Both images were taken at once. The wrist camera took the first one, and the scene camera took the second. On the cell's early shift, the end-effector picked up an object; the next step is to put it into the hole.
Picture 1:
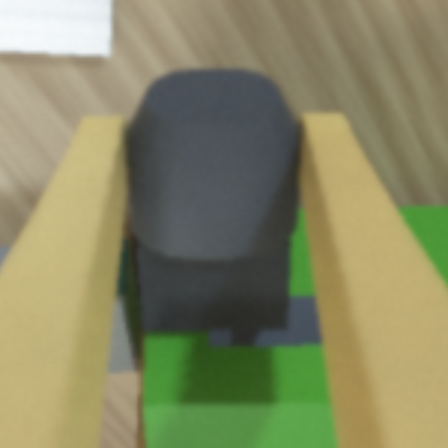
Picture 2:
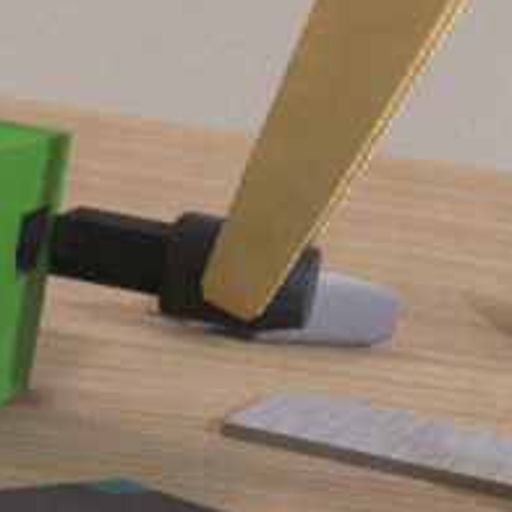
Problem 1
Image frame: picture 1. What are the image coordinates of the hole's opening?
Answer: (282, 320)

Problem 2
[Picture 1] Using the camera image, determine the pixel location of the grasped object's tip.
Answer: (215, 308)

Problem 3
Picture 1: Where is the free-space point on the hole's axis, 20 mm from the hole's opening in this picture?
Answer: (286, 207)

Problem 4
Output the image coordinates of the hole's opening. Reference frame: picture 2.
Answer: (30, 242)

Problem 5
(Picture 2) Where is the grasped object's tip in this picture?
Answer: (61, 240)

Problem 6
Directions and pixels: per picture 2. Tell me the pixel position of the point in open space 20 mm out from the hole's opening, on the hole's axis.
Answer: (177, 271)

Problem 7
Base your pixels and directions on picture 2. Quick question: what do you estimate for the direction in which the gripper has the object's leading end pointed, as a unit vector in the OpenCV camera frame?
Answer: [-0.95, -0.19, 0.23]

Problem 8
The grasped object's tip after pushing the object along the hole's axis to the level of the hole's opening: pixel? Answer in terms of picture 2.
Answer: (43, 236)

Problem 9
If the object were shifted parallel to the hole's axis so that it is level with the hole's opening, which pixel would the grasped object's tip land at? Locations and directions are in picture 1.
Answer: (215, 322)

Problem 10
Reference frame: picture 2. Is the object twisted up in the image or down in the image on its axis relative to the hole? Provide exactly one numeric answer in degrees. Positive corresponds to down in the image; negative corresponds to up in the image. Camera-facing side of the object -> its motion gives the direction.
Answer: 0

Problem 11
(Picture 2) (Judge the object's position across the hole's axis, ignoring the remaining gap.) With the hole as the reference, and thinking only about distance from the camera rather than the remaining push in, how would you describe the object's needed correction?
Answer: Closer to the camera

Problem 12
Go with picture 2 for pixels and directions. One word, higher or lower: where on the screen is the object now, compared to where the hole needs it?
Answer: higher

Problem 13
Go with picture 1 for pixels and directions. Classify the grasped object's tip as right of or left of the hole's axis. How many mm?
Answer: 8.7 mm left

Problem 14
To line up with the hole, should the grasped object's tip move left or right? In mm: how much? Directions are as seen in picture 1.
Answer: 8.7 mm right
